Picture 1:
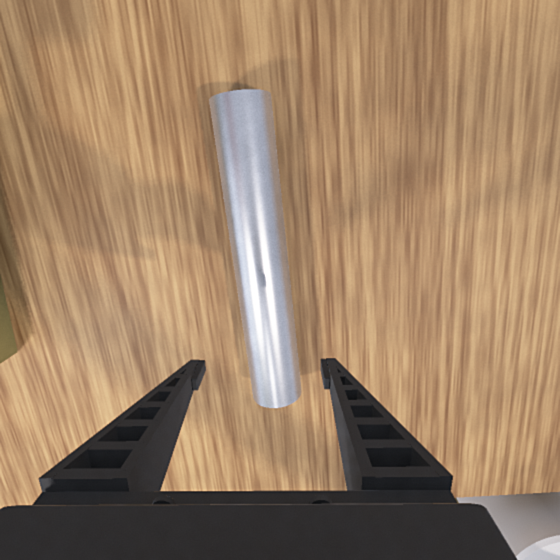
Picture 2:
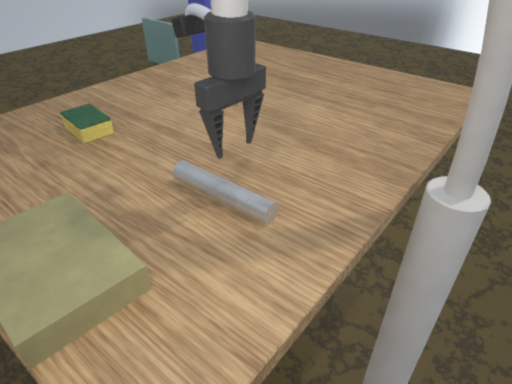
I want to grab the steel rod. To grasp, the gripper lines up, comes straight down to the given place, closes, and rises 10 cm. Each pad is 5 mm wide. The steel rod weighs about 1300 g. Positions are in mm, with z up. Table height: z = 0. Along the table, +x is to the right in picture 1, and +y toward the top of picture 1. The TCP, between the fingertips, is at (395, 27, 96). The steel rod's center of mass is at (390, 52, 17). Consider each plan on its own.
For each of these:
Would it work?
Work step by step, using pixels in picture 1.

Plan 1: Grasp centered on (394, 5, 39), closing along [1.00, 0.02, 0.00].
Open fingertips: (225, 347) and (307, 346)
Their height above the table: 39 mm
Way in: clear.
Between the pads: nothing. They close 5 mm short of it.
Answer: No.

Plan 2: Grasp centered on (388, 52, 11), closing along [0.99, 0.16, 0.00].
Open fingertips: (220, 266) and (296, 255)
Their height above the table: 11 mm
Way in: clear.
The fingers overlap it by 23 mm from their tips.
Width at the pads: 33 mm
Once gripped, the pads press on it head-on.
Weight: about 1300 g
Center of mass: (260, 262), 1 mm horizontally from the middle of where it's gripped
The pads can hold that.
Answer: Yes.
